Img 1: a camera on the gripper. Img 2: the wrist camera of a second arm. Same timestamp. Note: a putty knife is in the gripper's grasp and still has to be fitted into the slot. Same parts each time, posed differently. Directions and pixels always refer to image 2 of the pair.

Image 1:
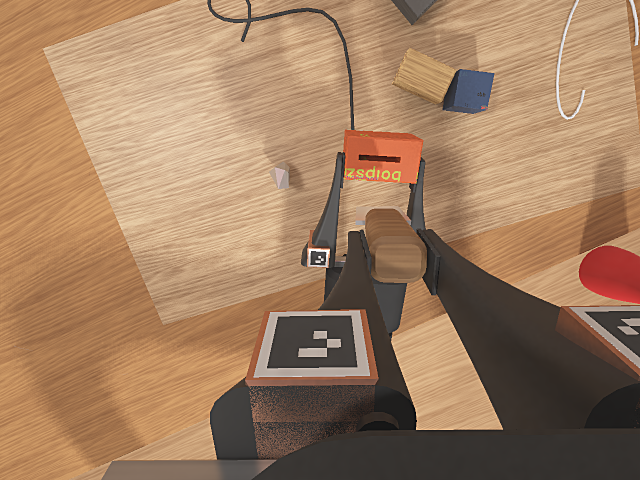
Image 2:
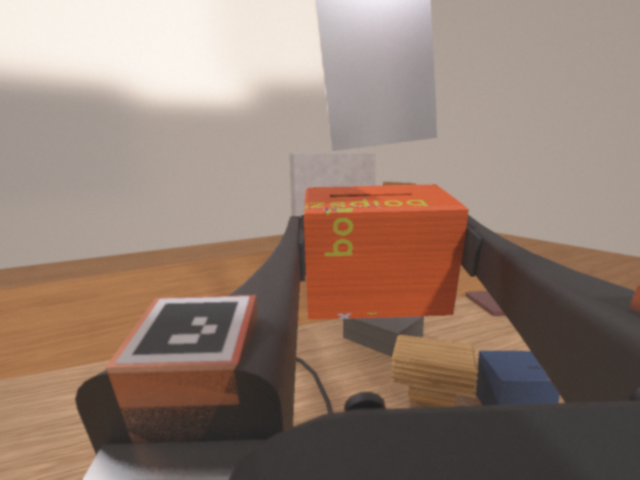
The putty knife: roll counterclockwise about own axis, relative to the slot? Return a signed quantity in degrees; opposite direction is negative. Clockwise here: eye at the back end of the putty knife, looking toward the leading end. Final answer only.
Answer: 5

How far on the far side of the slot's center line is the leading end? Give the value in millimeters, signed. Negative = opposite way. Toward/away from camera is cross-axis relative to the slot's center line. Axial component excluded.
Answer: -28.4

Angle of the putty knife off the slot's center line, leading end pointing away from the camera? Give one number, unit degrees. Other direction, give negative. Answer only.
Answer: -9
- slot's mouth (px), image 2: x=370, y=194

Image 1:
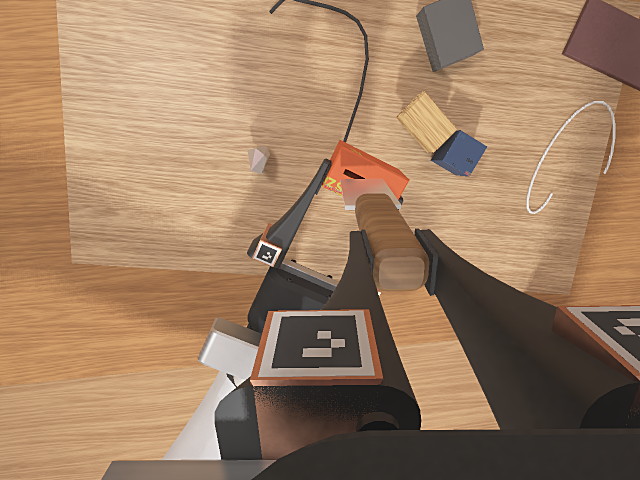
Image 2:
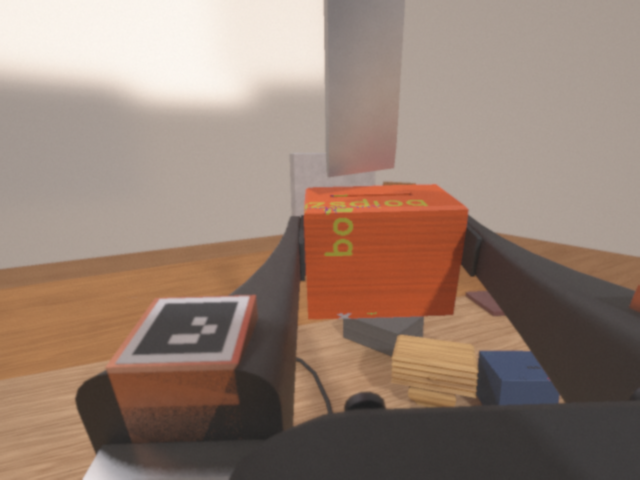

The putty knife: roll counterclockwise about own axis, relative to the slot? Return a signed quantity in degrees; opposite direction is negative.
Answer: 27

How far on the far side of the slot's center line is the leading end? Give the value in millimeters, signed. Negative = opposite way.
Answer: 0.5

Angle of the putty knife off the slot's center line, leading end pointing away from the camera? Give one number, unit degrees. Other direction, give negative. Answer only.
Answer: 0
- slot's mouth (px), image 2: x=370, y=194

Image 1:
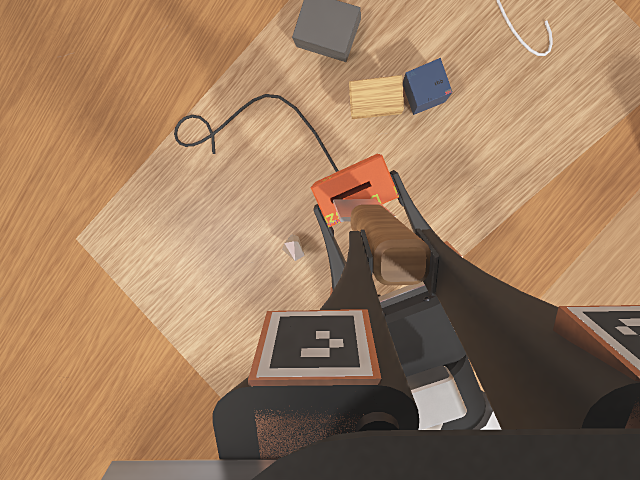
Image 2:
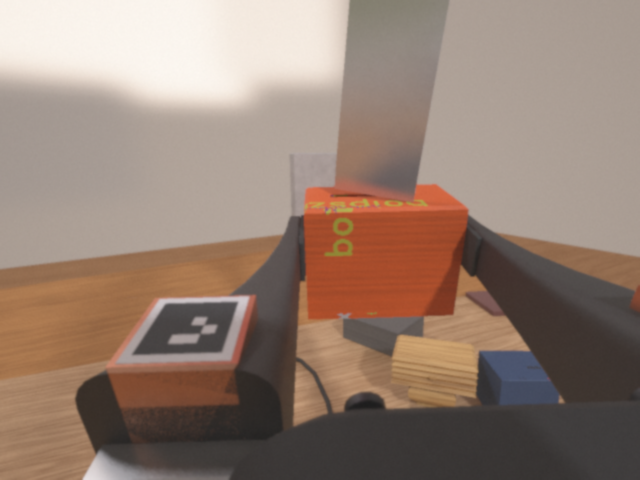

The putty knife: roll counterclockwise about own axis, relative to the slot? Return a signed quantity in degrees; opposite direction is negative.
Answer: -23

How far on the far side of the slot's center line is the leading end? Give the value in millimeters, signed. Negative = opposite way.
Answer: -5.3

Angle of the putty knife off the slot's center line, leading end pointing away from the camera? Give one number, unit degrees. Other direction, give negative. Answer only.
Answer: 1
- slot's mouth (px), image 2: x=370, y=194

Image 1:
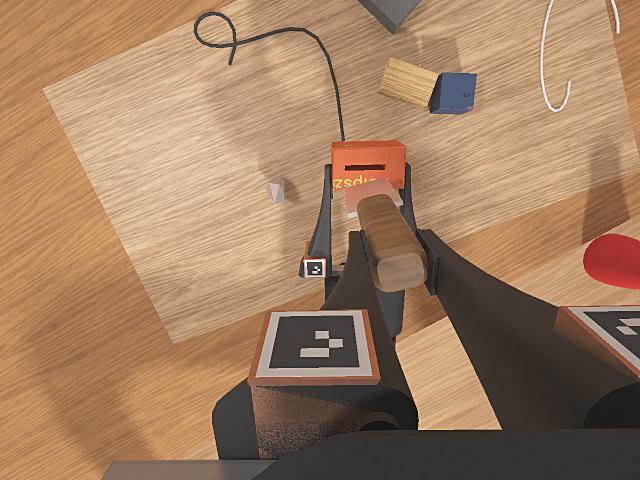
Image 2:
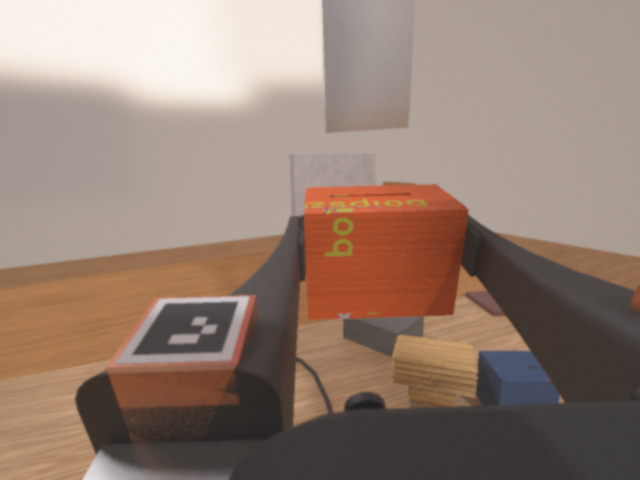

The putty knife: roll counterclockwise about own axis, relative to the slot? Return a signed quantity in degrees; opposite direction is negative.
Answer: 13

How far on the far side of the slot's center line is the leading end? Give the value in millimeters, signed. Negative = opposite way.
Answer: -6.6

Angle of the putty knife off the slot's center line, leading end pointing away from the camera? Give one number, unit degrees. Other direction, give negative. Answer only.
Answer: -1
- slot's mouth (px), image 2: x=370, y=194

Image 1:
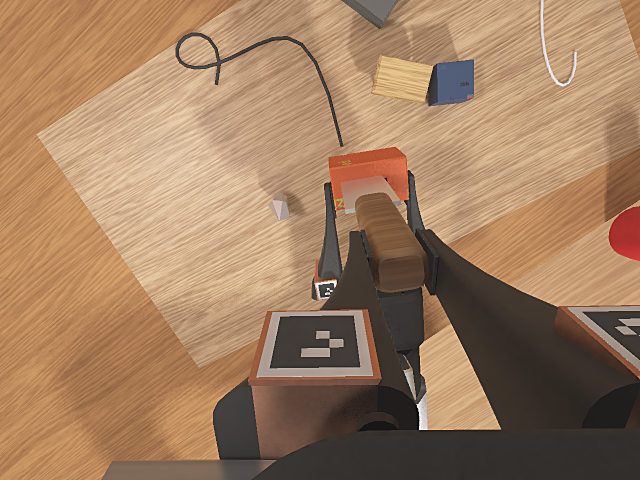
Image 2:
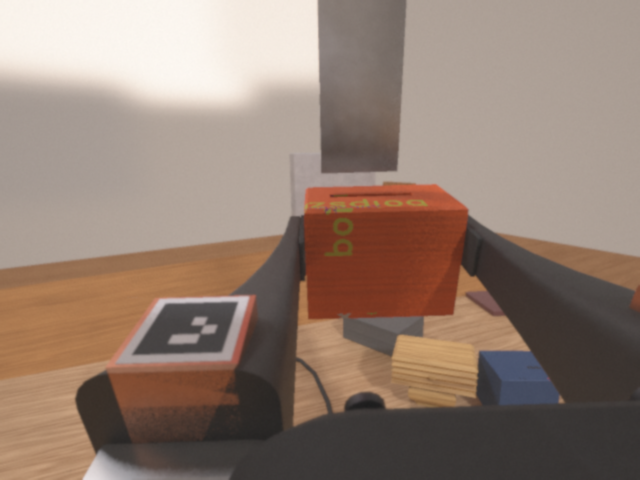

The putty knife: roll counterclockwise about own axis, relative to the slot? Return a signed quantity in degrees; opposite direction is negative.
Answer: 1

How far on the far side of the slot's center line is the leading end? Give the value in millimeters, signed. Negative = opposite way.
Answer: 4.5

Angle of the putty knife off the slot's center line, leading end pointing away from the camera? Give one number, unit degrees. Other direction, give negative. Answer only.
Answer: -2
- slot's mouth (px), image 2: x=370, y=194

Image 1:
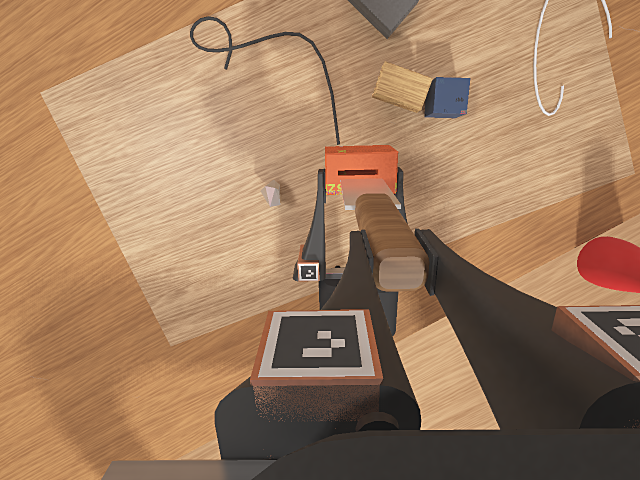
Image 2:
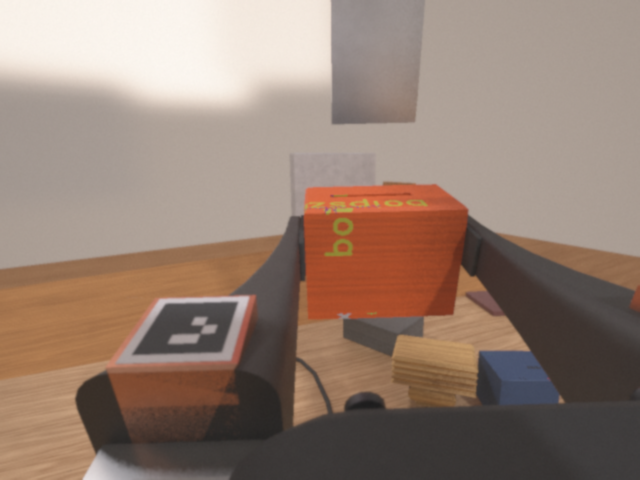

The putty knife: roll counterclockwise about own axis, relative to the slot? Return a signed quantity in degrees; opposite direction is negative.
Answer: 0

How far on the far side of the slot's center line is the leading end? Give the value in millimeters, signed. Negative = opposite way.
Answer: 0.0

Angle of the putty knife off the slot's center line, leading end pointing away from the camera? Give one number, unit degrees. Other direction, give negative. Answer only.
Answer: 0
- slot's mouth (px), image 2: x=370, y=194
